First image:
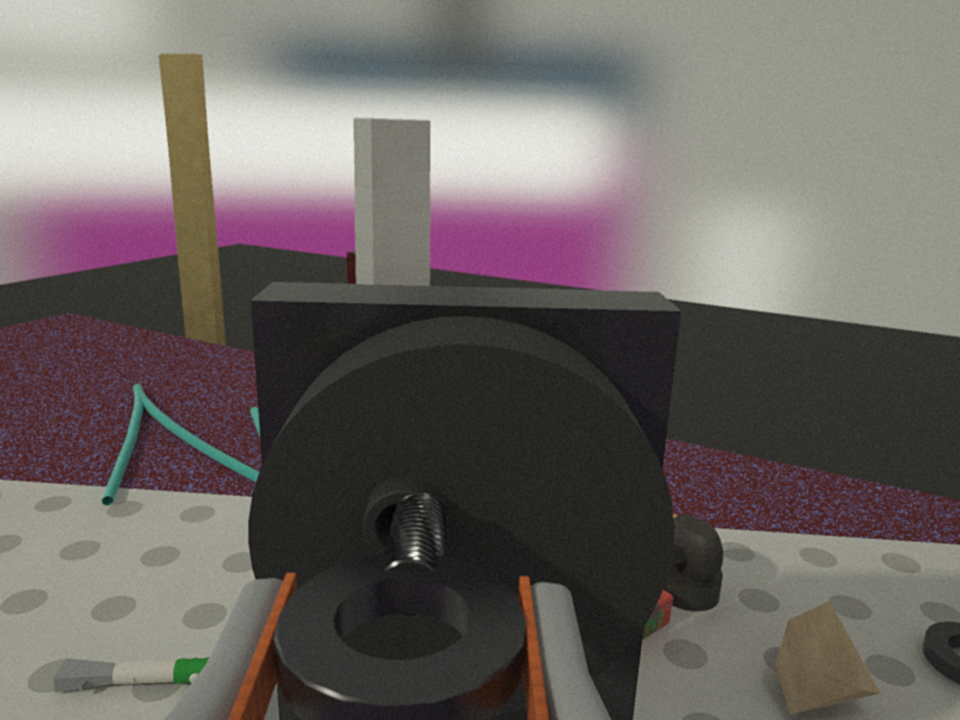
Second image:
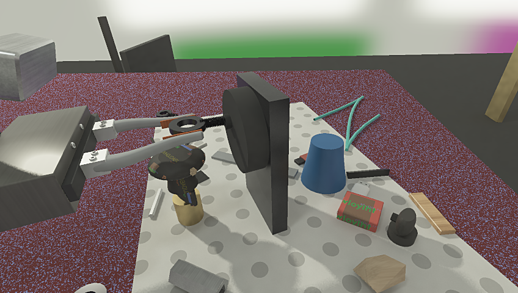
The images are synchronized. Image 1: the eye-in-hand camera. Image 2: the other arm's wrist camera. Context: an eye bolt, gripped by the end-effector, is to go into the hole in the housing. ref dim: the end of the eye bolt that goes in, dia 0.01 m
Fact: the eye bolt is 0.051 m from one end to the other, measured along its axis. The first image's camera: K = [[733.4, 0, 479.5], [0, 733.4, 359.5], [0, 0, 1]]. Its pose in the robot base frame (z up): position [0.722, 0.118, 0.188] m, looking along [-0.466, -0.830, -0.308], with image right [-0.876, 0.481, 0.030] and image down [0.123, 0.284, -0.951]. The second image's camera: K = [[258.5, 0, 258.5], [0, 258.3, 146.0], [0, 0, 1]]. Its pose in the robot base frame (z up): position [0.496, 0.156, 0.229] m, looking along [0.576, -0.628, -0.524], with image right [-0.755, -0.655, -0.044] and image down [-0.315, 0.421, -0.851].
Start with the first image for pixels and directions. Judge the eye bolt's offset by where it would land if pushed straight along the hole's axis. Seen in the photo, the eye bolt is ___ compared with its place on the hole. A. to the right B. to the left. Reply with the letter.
A
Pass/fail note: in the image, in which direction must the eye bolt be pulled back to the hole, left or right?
Left
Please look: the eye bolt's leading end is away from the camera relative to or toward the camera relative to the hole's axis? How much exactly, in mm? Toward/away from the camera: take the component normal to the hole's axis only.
4 mm toward
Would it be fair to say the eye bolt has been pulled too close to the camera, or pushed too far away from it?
pulled
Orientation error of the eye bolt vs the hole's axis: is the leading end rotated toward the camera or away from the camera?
Away
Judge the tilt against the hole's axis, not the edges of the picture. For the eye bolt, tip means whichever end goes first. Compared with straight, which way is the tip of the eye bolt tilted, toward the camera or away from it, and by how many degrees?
Away from the camera, 2.5°
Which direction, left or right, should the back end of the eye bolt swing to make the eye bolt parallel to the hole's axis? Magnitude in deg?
1.2 degrees right
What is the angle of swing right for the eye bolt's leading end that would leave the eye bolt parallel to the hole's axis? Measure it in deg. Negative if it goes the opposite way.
-1.2
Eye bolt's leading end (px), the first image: (421, 516)
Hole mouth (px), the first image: (403, 528)
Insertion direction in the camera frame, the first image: [-0.02, -0.31, 0.95]
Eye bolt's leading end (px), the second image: (223, 120)
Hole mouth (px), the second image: (224, 122)
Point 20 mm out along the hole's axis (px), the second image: (204, 126)
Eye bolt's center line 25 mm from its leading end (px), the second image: (197, 124)
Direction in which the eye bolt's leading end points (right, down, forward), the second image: [0.94, -0.18, 0.30]
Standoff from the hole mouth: 1 mm
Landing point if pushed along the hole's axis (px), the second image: (225, 120)
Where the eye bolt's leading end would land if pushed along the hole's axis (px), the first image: (421, 512)
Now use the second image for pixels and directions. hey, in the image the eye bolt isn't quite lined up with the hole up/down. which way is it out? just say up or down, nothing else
up
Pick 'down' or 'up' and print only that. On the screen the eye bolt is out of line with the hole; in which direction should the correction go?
down
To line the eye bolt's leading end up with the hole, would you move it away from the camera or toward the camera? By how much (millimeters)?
4 mm away
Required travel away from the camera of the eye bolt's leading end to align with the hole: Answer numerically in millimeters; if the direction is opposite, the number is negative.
4
